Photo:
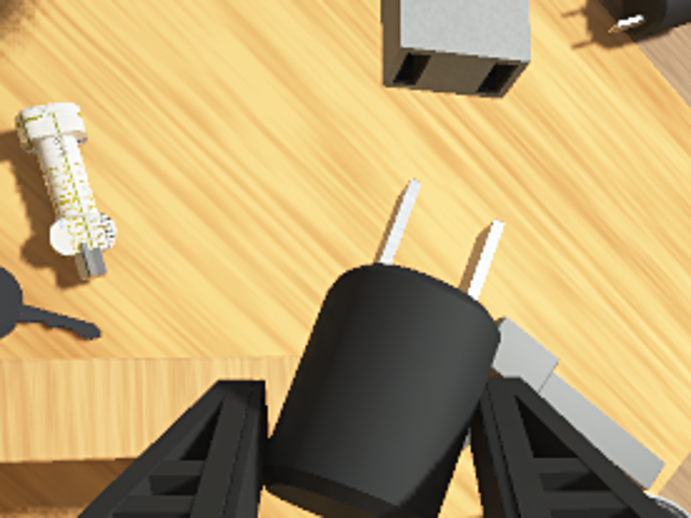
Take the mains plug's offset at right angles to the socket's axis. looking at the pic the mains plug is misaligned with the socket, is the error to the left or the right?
to the left
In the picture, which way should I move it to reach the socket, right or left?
right
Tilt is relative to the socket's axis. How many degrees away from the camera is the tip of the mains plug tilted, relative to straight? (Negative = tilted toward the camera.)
8°
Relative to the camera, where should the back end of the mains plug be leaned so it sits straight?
Away from the camera
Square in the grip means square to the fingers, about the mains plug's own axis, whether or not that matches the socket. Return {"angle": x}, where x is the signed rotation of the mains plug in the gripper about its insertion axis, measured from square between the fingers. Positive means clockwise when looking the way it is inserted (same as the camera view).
{"angle": 16}
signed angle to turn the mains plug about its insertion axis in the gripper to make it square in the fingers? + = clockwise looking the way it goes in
-16°
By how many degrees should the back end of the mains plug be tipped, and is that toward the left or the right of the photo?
20°, toward the right.
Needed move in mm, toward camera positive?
-2 mm
